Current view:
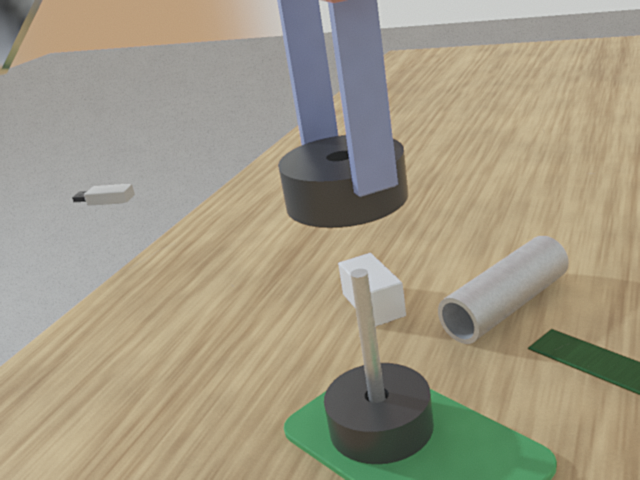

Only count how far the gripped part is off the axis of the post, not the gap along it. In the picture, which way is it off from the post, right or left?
left
